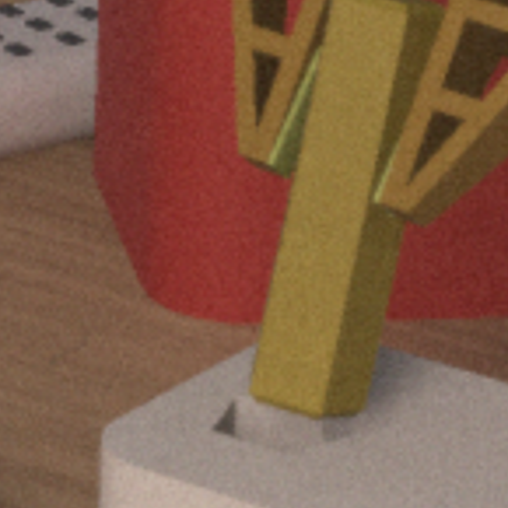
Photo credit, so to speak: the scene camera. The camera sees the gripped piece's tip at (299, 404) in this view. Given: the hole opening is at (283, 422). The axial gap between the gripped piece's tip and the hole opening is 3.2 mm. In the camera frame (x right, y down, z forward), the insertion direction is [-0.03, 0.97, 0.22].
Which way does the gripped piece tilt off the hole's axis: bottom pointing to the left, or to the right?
left

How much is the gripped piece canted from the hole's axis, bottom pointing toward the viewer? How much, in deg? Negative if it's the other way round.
10.8

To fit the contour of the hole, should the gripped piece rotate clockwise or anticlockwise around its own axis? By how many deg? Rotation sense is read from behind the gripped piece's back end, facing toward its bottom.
clockwise, 13.8 degrees

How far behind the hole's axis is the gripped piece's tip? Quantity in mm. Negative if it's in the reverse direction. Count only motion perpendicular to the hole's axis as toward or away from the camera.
-1.4

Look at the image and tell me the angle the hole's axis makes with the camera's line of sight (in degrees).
66.3 degrees

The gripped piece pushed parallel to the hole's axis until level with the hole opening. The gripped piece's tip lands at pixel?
(298, 427)
